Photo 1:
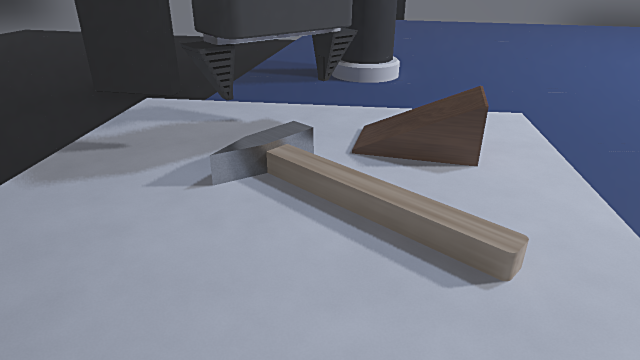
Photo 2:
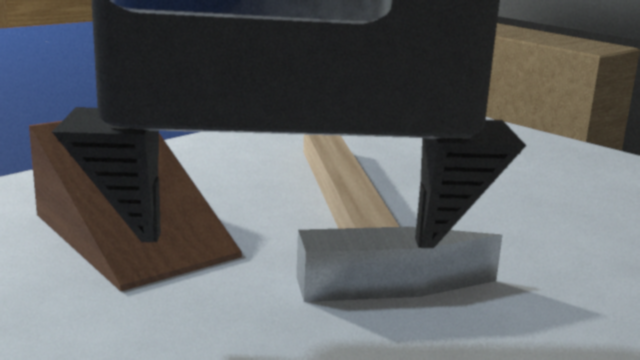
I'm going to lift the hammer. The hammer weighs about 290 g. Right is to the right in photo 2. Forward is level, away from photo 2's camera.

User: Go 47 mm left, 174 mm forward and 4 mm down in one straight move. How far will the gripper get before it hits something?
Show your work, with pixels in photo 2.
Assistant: Path of the gripper's tip: [288, 240] to [216, 114]
Height above the table: 41 mm to 36 mm
After 121 mm, a finger hits the wooden wedge at [130, 139].
Answer: About 121 mm
